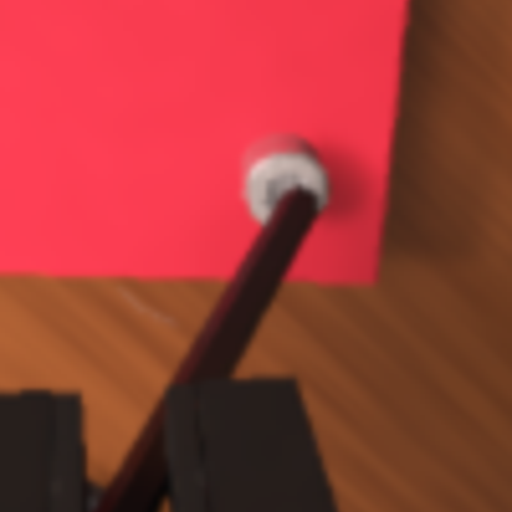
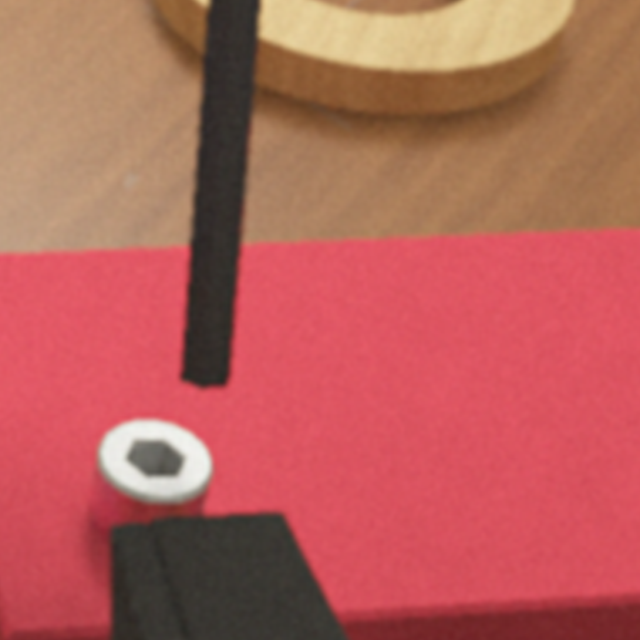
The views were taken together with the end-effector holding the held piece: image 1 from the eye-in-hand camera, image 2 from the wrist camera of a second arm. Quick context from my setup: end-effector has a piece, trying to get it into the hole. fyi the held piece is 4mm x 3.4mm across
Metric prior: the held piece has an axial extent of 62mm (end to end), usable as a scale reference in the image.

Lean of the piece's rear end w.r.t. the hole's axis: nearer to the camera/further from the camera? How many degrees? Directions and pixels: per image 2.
Further, 17 deg
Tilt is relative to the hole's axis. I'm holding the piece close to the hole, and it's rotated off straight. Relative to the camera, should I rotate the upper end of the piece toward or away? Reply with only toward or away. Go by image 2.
toward
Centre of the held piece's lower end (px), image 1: [301, 202]
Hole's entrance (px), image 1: [287, 193]
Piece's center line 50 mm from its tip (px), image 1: [152, 466]
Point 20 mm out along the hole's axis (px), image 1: [311, 283]
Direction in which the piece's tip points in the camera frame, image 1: [0.30, -0.37, 0.88]
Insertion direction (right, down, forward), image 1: [-0.02, -0.40, 0.92]
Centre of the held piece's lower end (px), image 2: [205, 381]
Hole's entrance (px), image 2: [155, 457]
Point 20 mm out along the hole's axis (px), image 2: [201, 238]
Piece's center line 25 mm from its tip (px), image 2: [232, 34]
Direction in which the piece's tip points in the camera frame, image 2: [-0.01, 0.93, 0.36]
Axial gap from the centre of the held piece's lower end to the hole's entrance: 0.0074 m
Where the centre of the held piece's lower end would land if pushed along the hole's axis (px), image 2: [188, 459]
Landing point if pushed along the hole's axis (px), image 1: [292, 171]
